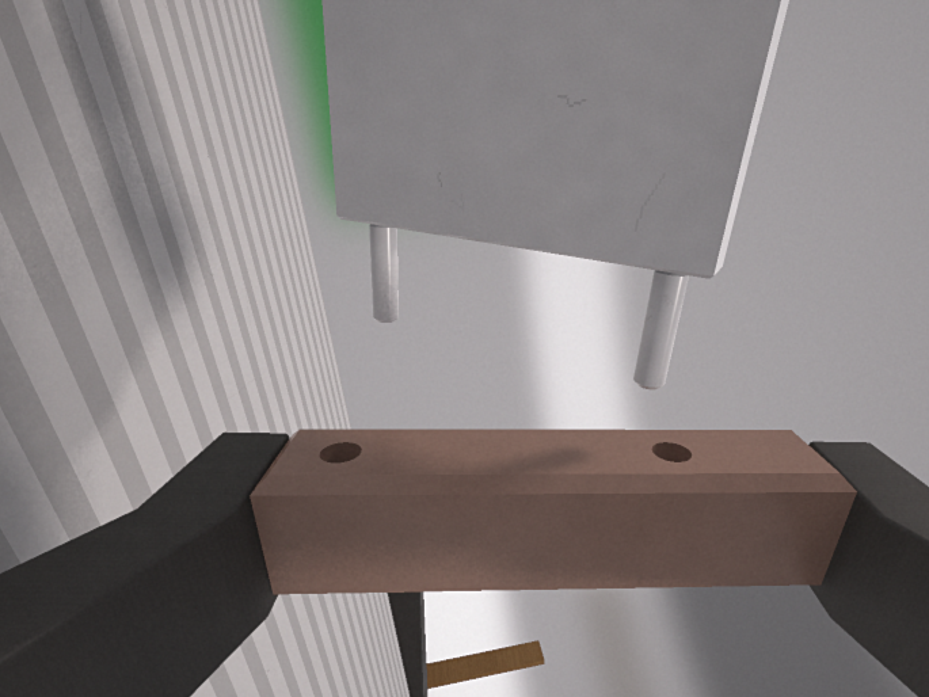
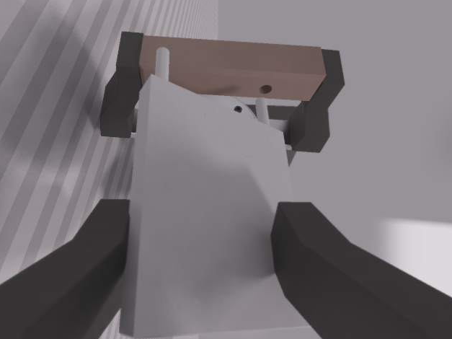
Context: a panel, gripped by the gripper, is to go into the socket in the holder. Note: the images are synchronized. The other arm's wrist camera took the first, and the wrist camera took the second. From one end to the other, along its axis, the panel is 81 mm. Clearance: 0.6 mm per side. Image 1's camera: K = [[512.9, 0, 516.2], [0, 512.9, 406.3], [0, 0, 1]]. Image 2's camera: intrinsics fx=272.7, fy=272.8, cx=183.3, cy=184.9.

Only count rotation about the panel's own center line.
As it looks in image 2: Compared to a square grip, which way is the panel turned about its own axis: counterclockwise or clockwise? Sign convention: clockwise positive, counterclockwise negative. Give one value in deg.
30
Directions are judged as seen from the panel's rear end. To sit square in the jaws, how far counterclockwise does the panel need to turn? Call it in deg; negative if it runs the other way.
30
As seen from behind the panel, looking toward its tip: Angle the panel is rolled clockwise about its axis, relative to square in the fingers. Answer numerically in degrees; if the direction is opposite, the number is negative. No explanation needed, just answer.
30
